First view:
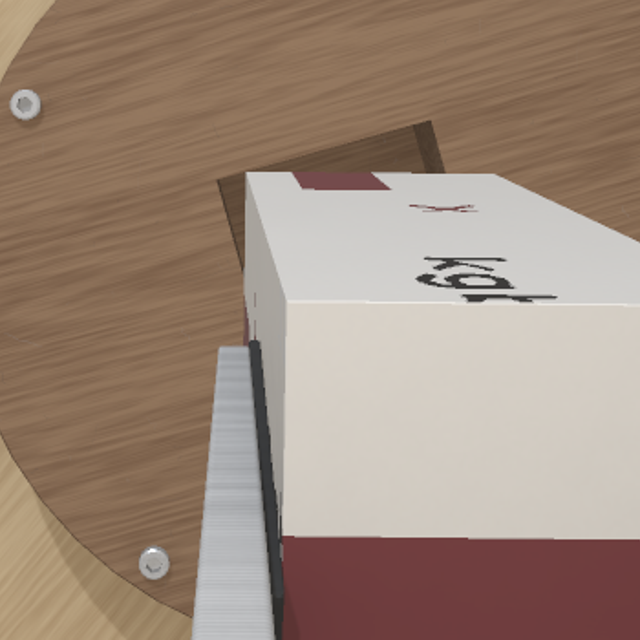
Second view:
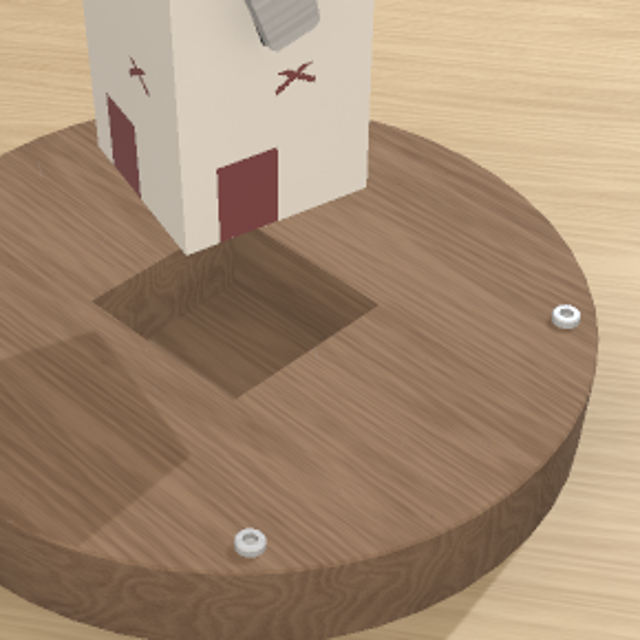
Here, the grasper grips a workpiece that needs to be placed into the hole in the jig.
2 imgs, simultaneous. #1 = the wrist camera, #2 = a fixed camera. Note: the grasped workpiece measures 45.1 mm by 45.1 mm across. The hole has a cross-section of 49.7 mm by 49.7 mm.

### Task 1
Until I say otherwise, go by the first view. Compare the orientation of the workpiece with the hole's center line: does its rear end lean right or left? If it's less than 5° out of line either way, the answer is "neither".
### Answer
neither

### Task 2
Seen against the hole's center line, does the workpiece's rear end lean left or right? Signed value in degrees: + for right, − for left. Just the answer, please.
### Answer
1

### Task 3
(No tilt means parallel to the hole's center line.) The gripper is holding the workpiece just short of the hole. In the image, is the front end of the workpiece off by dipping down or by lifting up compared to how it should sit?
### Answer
up

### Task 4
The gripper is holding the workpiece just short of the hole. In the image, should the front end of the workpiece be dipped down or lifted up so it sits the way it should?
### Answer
down

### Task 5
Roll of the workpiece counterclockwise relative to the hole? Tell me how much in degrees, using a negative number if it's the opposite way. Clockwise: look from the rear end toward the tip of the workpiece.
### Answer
-16

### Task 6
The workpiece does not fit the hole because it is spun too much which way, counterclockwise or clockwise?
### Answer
clockwise

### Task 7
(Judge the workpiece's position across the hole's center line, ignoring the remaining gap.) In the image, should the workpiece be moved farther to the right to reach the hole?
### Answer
Yes

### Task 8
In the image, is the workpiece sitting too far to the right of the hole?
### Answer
No

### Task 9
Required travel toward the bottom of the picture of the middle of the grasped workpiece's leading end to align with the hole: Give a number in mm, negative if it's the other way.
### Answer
-0.5
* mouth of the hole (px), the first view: (353, 256)
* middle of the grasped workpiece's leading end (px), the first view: (367, 295)
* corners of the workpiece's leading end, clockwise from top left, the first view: (245, 171), (494, 174), (487, 416), (242, 414)
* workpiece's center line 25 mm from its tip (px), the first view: (395, 338)
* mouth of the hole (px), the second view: (234, 302)
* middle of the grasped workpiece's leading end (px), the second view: (229, 166)
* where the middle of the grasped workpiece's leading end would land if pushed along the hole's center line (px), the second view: (227, 296)
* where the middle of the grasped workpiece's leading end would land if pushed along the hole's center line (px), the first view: (340, 259)

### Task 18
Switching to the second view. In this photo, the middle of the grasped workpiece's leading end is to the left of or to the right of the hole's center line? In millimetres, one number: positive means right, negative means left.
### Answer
-1.9

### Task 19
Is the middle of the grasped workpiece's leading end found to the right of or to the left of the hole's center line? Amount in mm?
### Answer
1.9 mm left
